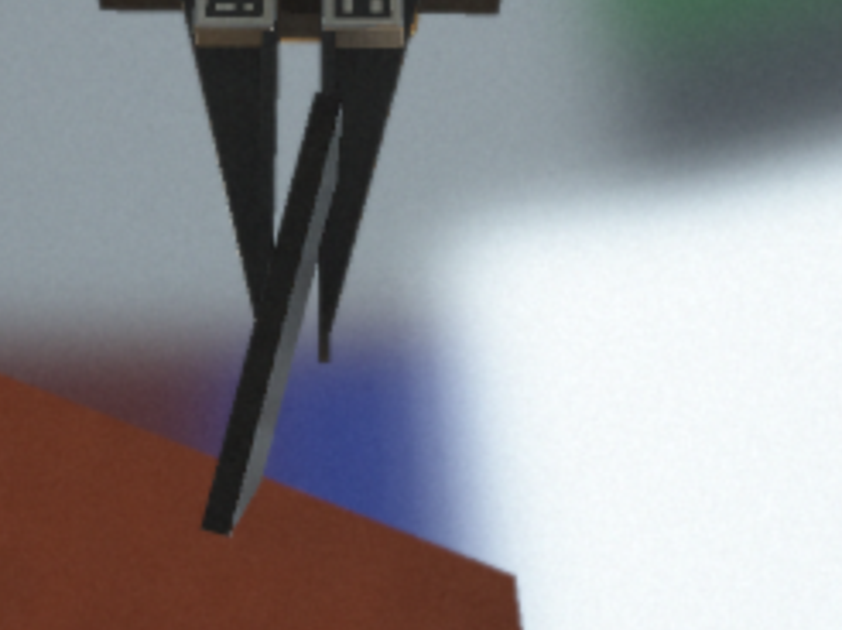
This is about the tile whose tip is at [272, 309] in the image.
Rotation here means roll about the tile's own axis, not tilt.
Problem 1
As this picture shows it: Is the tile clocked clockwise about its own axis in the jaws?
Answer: Yes
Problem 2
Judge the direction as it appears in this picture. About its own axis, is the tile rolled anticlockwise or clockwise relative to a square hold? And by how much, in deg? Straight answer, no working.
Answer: Clockwise, 14 deg
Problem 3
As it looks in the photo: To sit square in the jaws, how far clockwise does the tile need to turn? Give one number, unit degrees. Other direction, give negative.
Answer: -14
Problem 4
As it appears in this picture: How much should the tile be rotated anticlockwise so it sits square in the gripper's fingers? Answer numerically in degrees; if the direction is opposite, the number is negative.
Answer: 14
